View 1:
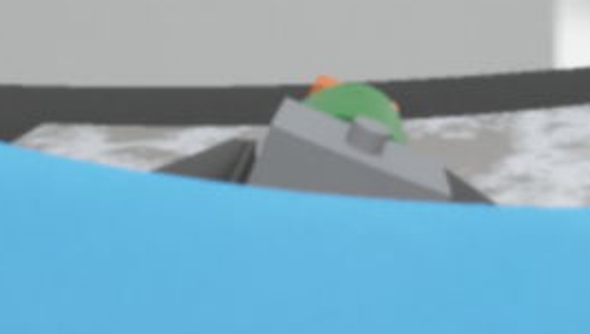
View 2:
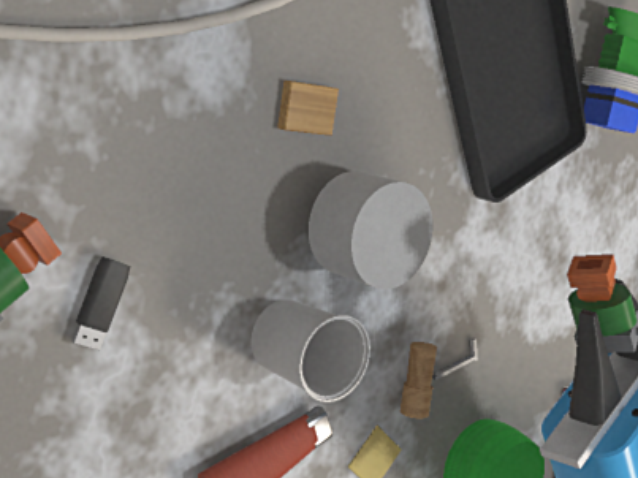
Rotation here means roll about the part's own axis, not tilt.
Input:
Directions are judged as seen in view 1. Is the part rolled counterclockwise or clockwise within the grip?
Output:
clockwise
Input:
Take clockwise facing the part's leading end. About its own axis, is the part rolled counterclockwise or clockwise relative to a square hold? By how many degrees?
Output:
18° counterclockwise
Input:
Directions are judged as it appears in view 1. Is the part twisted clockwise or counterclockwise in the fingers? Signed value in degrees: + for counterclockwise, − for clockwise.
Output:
-18
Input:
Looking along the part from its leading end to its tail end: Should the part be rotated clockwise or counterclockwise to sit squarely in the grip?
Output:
clockwise
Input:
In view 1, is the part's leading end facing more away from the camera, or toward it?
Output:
away
